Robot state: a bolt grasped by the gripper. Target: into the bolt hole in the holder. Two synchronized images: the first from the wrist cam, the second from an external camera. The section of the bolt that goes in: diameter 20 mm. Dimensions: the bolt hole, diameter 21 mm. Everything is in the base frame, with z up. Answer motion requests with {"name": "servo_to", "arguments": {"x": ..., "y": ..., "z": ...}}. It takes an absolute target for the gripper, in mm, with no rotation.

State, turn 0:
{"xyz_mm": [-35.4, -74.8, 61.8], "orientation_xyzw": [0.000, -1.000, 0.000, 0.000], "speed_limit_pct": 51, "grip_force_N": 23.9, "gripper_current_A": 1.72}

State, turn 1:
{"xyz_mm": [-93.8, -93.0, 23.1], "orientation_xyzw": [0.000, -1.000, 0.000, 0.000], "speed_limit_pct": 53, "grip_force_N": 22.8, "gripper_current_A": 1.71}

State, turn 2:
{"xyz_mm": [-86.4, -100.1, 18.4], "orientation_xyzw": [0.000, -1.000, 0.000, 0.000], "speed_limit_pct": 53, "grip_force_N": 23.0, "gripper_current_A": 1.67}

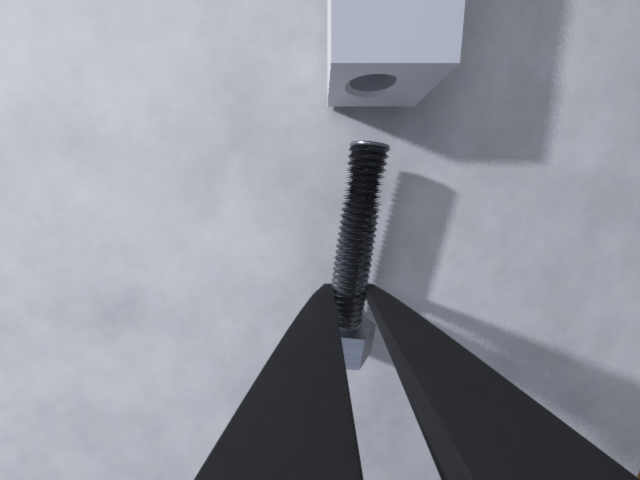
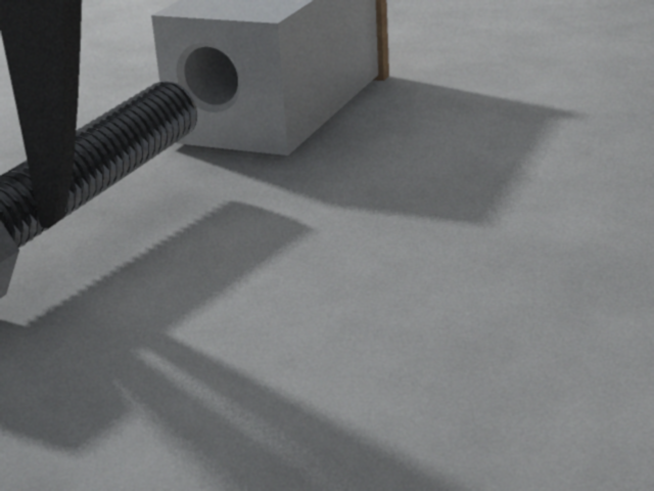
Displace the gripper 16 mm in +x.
{"name": "servo_to", "arguments": {"x": -70.4, "y": -100.1, "z": 18.4}}
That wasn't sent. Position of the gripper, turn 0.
[-35.4, -74.8, 61.8]
